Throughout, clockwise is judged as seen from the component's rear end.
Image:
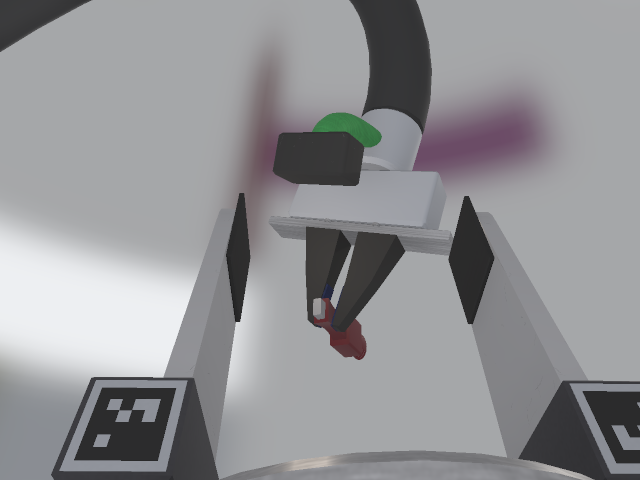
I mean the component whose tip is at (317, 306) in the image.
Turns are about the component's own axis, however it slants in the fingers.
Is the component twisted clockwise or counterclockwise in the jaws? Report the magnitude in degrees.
19° clockwise
